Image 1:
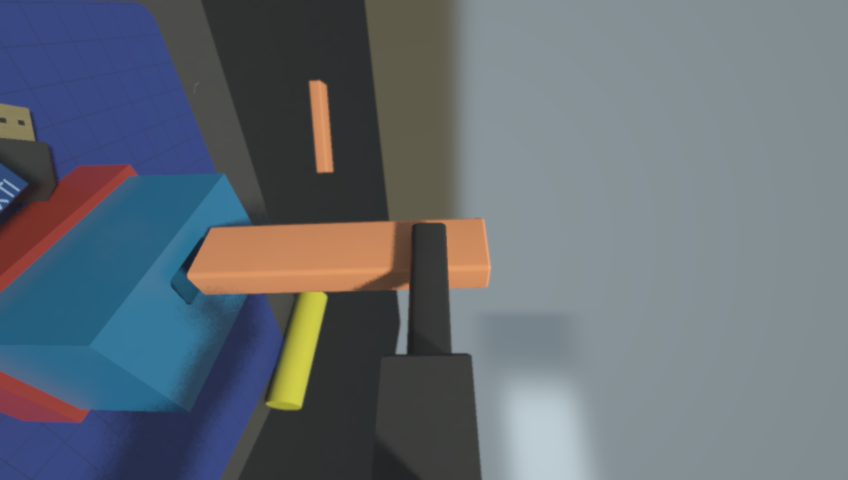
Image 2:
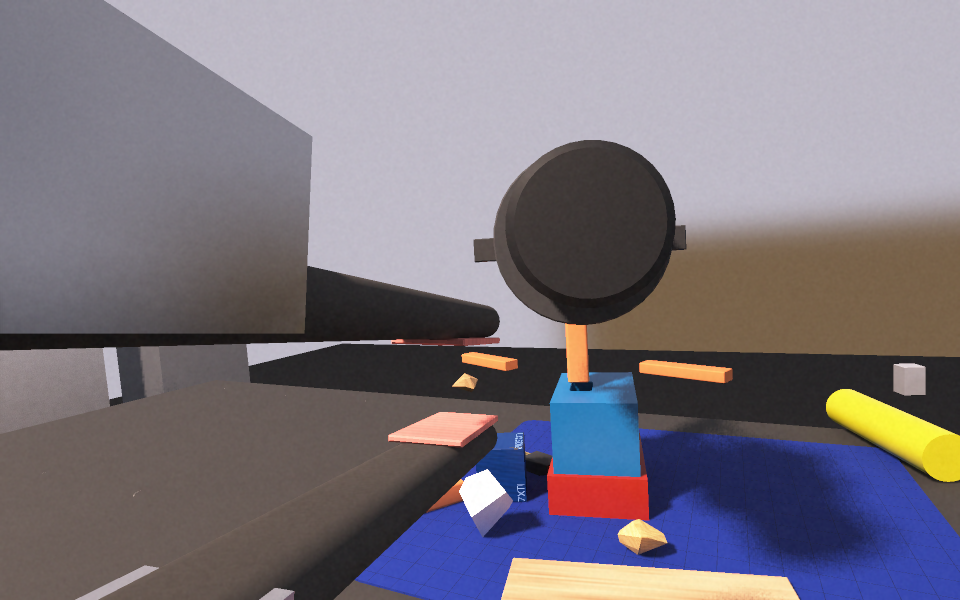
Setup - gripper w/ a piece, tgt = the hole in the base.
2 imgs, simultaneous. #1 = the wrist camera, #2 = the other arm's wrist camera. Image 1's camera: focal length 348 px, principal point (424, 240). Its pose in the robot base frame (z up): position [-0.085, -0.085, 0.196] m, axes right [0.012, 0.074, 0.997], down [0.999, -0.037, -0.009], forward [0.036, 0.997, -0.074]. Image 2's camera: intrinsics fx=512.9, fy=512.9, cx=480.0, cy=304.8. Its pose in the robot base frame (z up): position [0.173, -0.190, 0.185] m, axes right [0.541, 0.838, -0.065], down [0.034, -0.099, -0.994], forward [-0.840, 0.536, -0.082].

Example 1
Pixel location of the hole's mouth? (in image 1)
(197, 269)
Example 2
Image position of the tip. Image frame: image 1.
(208, 260)
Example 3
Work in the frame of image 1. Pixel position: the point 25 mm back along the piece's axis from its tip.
(273, 258)
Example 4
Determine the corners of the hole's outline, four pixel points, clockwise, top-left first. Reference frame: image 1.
(203, 235), (220, 258), (190, 306), (169, 283)
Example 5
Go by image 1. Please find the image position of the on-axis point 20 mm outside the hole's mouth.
(248, 269)
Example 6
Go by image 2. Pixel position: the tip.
(578, 379)
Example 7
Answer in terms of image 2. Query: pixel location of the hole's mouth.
(581, 386)
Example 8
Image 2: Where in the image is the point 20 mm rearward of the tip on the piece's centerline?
(576, 348)
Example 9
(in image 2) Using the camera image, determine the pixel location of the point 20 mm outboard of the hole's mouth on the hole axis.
(580, 355)
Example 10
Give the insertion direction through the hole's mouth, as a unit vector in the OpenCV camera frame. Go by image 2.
[0.07, 0.99, 0.08]
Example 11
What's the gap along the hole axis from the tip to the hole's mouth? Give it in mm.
4 mm
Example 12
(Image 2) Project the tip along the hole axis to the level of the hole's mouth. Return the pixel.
(578, 385)
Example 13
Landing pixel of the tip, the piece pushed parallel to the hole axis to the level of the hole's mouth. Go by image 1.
(198, 260)
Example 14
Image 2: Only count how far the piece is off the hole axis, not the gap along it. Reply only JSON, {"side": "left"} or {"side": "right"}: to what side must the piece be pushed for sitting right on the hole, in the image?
{"side": "right"}
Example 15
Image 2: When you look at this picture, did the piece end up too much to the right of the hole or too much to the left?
left
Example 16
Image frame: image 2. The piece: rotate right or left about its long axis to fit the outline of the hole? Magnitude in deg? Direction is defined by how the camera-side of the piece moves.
6° left
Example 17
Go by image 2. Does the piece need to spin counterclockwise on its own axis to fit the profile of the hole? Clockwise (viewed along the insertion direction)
No
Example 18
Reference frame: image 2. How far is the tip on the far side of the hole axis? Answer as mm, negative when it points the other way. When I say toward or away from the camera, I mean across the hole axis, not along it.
3
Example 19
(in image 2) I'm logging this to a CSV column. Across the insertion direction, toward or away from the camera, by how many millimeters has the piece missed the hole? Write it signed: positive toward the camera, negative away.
-3
